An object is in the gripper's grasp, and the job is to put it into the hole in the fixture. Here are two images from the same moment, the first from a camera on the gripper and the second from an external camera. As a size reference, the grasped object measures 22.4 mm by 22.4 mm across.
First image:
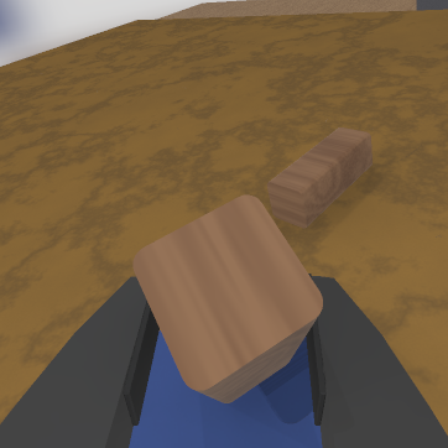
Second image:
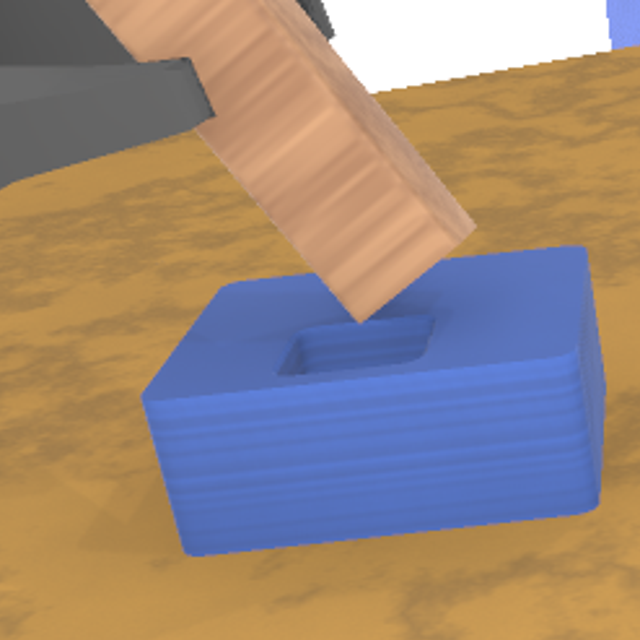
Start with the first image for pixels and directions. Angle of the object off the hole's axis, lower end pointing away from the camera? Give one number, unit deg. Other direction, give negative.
+32

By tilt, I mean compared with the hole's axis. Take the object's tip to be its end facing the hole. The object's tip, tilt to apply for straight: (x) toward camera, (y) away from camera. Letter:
x

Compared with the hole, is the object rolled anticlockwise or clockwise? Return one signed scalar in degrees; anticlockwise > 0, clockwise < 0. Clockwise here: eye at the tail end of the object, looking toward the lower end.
-2

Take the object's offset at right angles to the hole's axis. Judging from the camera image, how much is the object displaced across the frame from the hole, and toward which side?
14.7 mm toward the left

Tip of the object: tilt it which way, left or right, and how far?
3° to the right

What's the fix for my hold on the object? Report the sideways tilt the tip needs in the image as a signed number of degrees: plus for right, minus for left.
3°

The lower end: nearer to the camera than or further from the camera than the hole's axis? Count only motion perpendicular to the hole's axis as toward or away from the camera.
Further

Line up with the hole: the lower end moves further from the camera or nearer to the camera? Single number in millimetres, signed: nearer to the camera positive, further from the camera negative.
+6.1

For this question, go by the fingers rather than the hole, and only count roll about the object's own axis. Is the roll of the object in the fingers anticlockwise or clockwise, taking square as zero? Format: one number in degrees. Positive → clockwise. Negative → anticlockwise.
-31
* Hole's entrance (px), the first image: (298, 364)
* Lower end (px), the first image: (239, 344)
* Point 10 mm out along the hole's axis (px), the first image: (294, 340)
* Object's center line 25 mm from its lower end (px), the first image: (236, 328)
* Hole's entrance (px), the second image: (356, 344)
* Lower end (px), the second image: (419, 274)
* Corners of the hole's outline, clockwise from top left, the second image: (298, 329), (435, 314), (419, 360), (271, 376)
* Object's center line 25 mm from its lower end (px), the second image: (321, 155)
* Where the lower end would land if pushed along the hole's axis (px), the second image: (427, 315)
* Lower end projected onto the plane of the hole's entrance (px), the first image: (244, 361)

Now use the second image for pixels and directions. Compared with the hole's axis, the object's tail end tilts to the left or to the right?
Left
